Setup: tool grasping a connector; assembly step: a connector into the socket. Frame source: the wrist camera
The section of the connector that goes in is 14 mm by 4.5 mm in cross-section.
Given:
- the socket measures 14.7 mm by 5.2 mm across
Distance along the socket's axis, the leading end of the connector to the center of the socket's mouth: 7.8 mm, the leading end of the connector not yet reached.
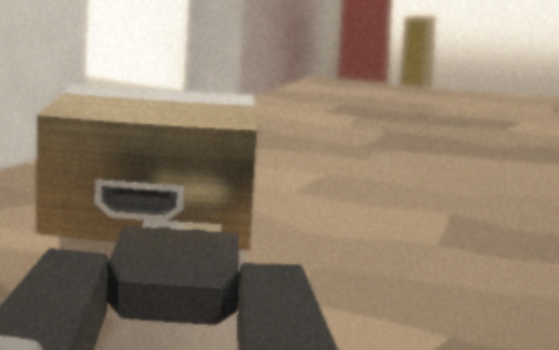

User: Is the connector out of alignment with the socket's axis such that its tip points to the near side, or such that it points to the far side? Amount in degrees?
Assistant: 0°
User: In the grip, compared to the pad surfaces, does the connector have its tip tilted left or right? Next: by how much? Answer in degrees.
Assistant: 0°
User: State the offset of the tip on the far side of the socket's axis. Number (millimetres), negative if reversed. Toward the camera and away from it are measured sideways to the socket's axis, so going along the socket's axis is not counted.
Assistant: 1
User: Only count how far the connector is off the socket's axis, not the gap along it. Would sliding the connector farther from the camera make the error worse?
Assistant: Yes
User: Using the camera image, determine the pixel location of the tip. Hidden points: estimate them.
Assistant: (182, 233)
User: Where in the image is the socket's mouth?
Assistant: (138, 201)
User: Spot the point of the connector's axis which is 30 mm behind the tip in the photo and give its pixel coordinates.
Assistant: (170, 300)
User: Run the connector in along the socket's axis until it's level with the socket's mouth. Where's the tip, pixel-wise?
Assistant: (184, 219)
